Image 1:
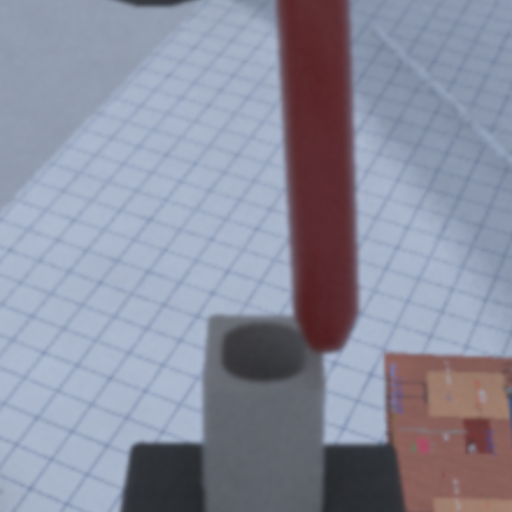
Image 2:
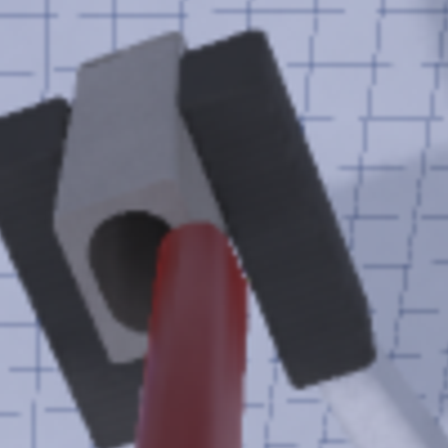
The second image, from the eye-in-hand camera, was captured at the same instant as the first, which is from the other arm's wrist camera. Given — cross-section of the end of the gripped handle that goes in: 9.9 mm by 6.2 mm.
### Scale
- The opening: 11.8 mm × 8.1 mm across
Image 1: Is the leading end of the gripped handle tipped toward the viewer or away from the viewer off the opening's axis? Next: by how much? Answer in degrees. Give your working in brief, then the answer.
If it were straight, the gripped handle would be seen about 61° from end-on
It's seen about 58° from end-on
Its rear end leans 61 - 58 = 3° toward the viewer, so its leading end points away from the viewer
So: away, 3 degrees

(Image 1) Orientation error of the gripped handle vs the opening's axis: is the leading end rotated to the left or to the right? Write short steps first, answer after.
Leading end at (326, 336)
20 mm back along its center line: (318, 143)
If it were straight, that would be at (332, 138)
The difference has a component of 14.0 px to the left
At about 11.29 px/mm, that's 14.0 / 11.29 = 1.2 mm
Its rear end leans asin(1.2 / 20) = 3° that way, so its leading end points to the right
So: right

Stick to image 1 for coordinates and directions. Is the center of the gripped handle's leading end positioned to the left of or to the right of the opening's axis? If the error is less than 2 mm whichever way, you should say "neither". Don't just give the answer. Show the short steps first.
Leading end at (326, 336), opening at (264, 351)
Gap along the axis ≈ 1.2 mm
Pushed straight in, it lands at (326, 348)
Its miss has a component of 62.3 px to the right
Scale that way ≈ 10.49 px/mm
Offset = 62.3 / 10.49 = 5.9 mm
So: right

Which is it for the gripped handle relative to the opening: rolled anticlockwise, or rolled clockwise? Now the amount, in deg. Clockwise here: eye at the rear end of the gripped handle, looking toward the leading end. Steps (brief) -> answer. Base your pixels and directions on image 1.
Across its leading end, its midline runs from (307, 338) to (346, 335)
Matched to the opening, that would run from (307, 337) to (346, 335)
So it's rolled about 0°
So: 0 degrees
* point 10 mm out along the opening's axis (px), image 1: (264, 256)
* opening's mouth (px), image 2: (143, 273)
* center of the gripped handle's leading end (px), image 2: (206, 251)
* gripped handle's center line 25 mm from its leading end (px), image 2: (192, 411)
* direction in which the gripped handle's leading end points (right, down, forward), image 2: [0.05, -0.45, 0.89]
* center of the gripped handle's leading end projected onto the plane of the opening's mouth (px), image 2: (206, 245)
